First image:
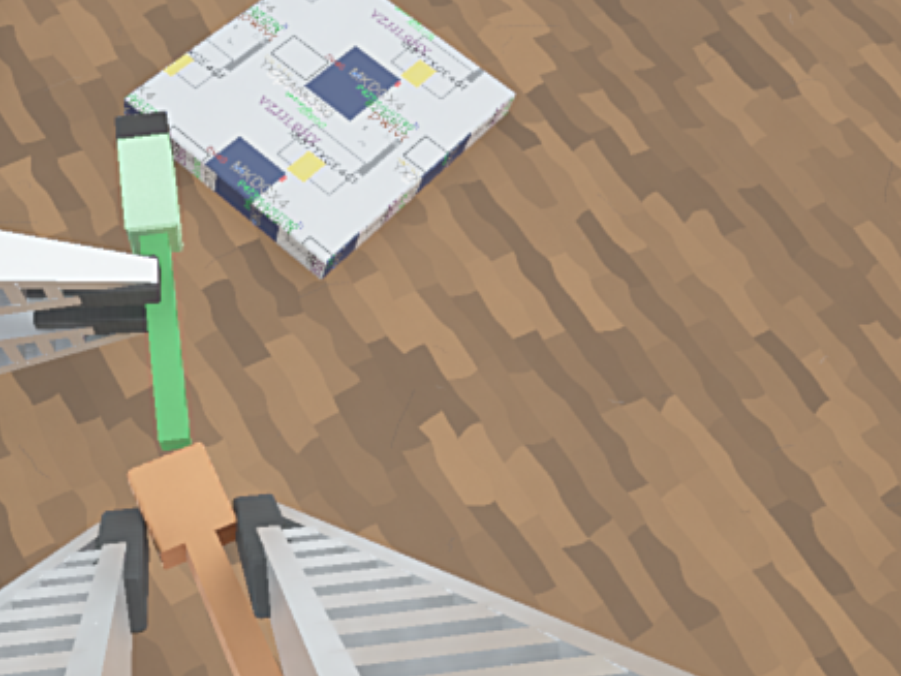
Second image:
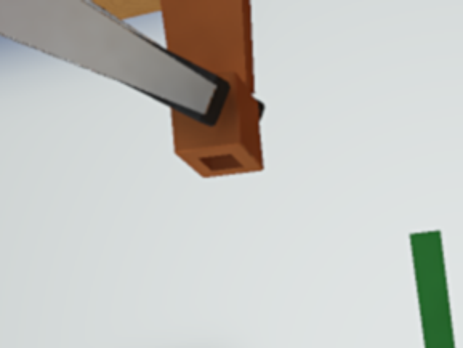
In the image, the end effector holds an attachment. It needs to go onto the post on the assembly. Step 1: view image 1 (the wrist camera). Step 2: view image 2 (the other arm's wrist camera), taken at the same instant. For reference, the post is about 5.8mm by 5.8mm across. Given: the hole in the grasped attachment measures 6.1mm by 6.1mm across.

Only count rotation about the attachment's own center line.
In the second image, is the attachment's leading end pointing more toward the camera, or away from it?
Toward
